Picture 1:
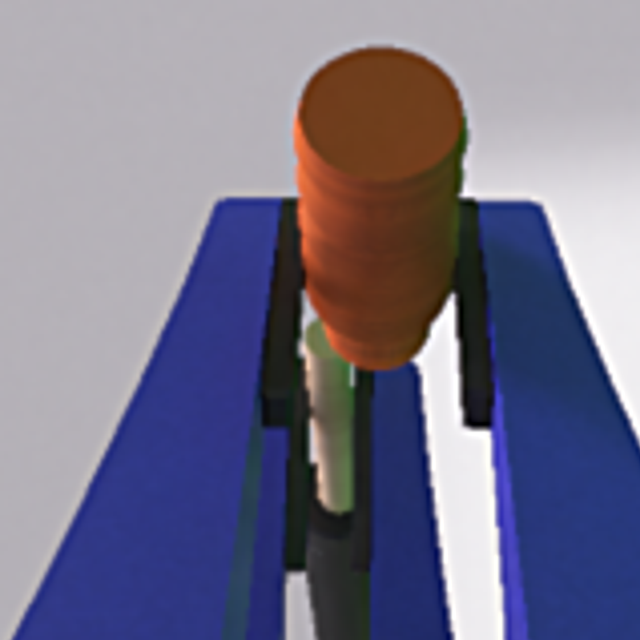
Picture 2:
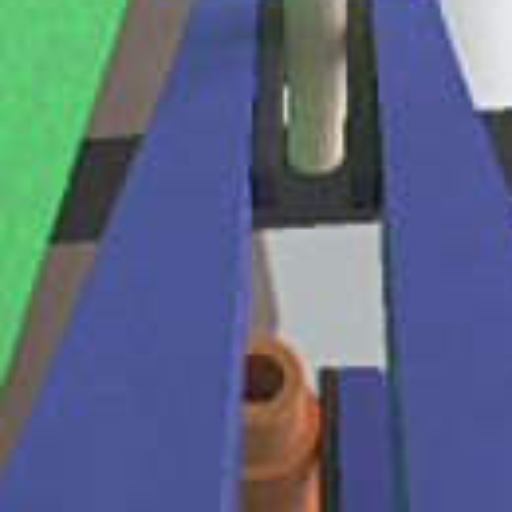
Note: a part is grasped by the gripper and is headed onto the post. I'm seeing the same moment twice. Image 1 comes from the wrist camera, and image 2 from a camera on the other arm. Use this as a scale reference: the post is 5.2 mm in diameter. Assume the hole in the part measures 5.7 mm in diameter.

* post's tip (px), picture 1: (327, 337)
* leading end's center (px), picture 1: (378, 322)
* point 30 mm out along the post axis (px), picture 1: (315, 190)
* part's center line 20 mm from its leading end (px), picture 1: (379, 207)
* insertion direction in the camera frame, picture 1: [-0.02, 0.60, 0.80]
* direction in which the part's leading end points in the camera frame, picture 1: [-0.03, 0.59, 0.80]
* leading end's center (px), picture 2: (257, 378)
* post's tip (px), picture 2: (315, 151)
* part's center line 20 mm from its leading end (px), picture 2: (260, 466)
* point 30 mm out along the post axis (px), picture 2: (315, 314)
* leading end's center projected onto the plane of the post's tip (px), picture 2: (249, 247)
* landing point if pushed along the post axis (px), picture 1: (379, 427)
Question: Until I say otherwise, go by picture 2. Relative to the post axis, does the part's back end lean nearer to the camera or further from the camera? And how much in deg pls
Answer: 0°
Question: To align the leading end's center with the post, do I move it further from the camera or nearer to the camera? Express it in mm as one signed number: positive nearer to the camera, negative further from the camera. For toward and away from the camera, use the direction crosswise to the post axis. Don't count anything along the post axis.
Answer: -10.4
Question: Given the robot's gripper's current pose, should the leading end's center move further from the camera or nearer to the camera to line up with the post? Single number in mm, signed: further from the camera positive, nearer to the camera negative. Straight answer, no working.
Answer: 10.4
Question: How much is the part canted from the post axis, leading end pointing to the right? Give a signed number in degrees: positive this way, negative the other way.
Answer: 1
